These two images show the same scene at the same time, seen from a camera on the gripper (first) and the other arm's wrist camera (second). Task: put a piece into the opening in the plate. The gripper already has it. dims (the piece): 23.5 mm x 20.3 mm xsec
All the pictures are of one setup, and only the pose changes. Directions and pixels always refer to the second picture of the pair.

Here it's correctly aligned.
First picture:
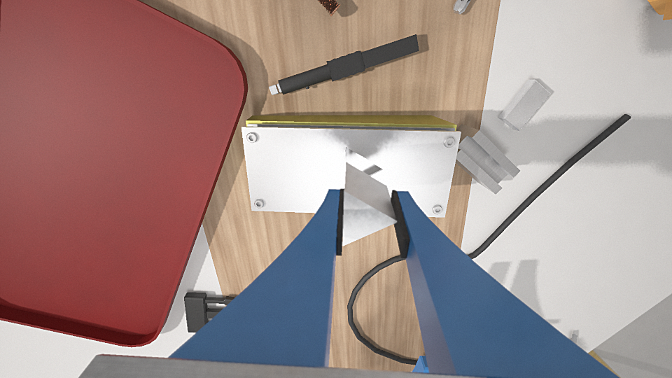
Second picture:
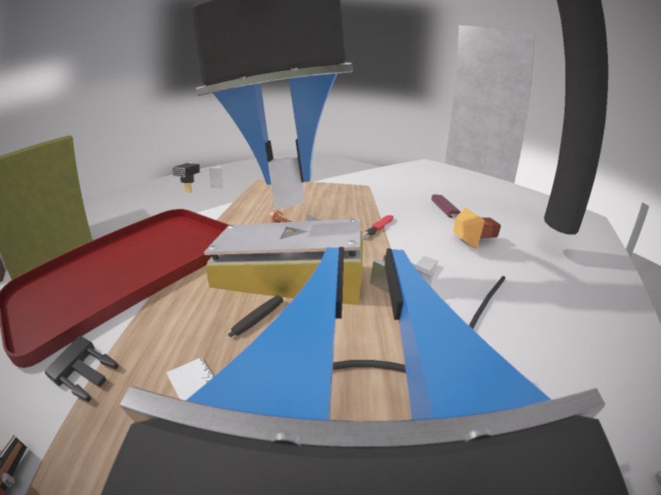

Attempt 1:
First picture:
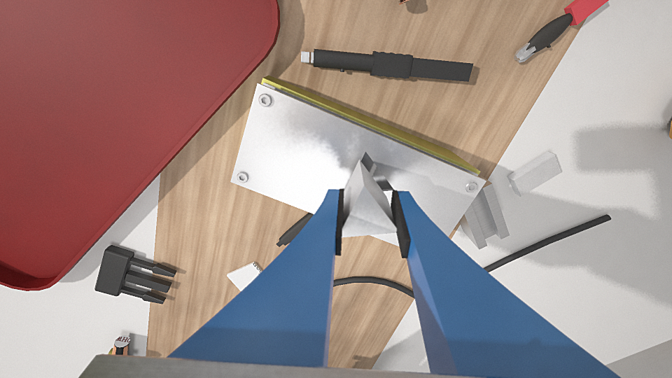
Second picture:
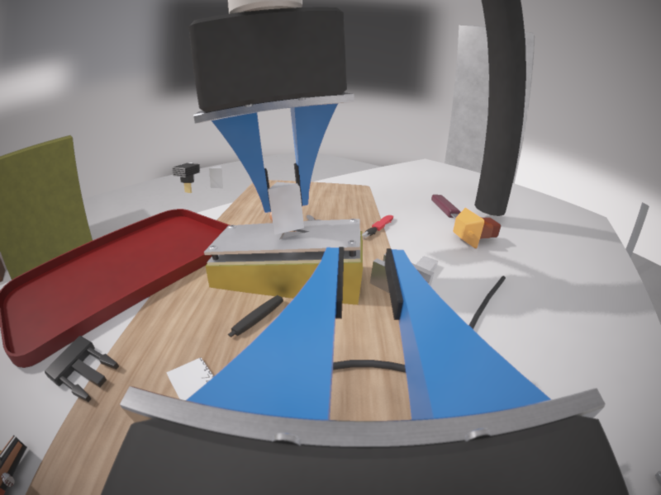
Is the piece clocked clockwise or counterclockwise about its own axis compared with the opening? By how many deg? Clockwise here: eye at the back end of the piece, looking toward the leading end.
0.8 degrees clockwise
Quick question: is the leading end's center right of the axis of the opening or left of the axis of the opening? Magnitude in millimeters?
3.1 mm left
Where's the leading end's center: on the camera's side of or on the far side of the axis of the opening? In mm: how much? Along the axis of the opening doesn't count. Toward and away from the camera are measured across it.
2.1 mm to the camera's side
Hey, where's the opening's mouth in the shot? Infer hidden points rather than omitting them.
(291, 232)

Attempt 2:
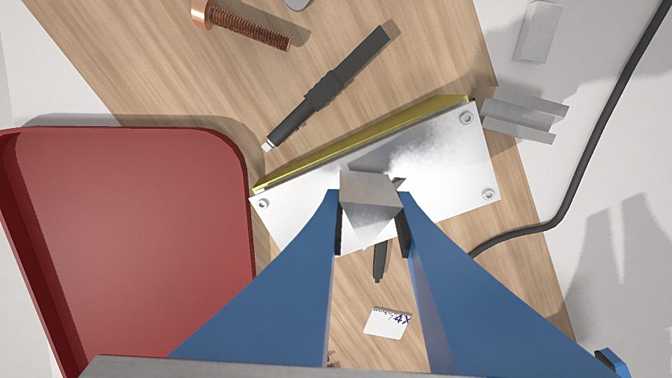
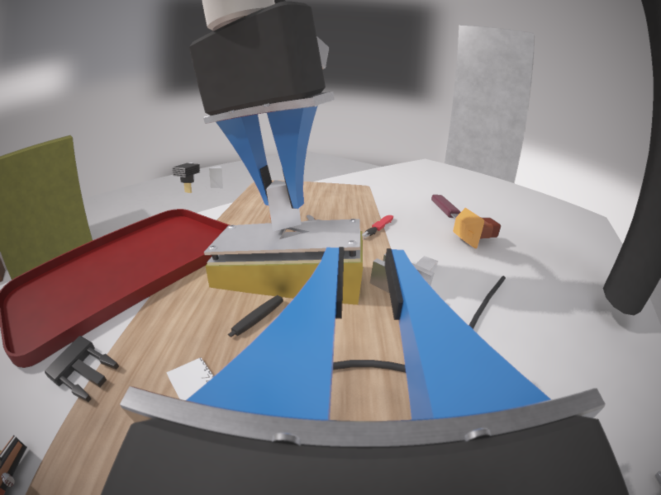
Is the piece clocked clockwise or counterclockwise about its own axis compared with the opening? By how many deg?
0.2 degrees clockwise
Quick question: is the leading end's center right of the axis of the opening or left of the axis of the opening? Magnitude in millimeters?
4.6 mm left
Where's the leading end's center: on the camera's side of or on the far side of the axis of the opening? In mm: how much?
8.4 mm to the far side
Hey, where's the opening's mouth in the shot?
(291, 232)

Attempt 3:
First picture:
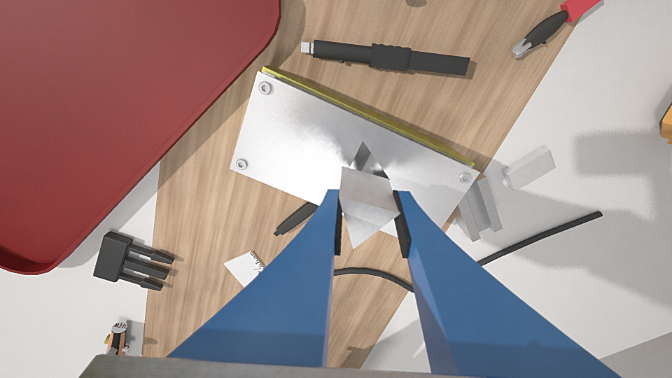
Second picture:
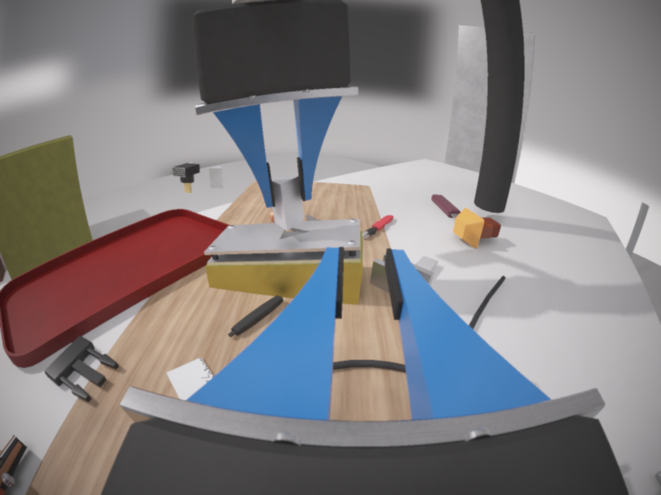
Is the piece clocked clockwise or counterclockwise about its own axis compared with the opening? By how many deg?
37.7 degrees counterclockwise
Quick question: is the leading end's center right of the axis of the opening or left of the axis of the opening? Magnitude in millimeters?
1.4 mm left
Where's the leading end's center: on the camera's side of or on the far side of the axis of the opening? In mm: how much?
5.3 mm to the camera's side
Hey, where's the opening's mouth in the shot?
(291, 232)

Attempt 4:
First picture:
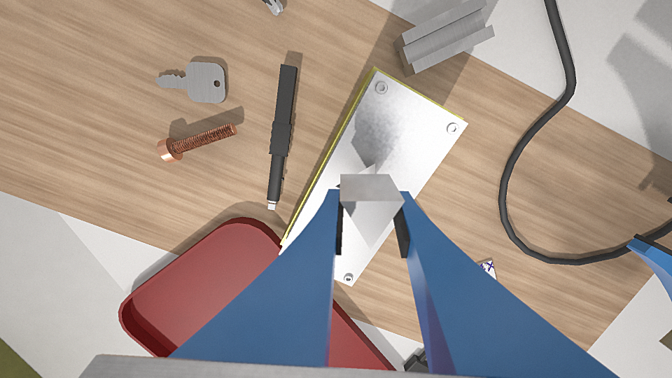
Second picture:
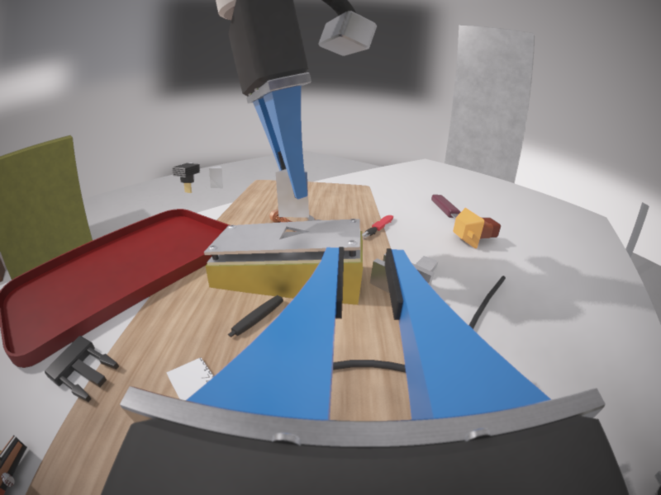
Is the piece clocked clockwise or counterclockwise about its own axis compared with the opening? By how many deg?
31.9 degrees clockwise
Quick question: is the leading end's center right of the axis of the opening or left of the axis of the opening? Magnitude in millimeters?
5.2 mm right
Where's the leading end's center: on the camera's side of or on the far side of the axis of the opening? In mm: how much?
0.8 mm to the far side
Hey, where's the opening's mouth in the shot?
(291, 232)

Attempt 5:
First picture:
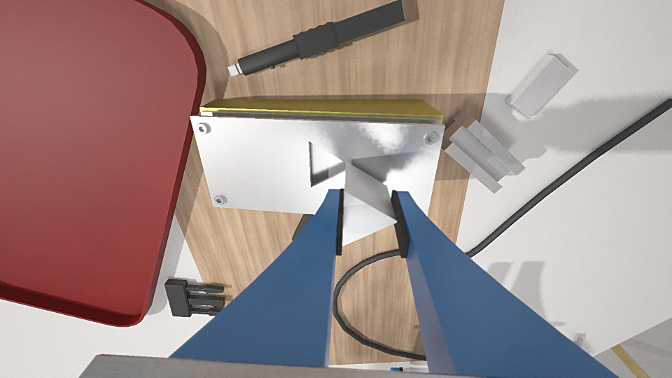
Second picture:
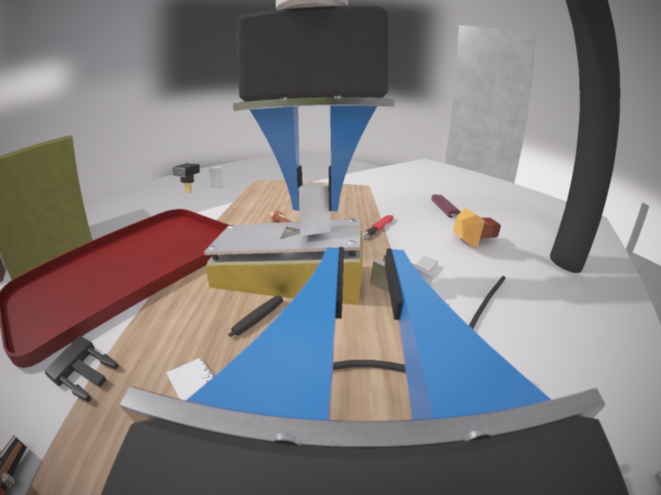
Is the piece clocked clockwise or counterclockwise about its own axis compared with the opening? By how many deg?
0.0 degrees
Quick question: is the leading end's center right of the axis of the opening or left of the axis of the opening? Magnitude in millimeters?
15.6 mm right
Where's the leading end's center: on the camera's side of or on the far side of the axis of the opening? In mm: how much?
11.3 mm to the camera's side
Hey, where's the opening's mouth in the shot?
(291, 232)
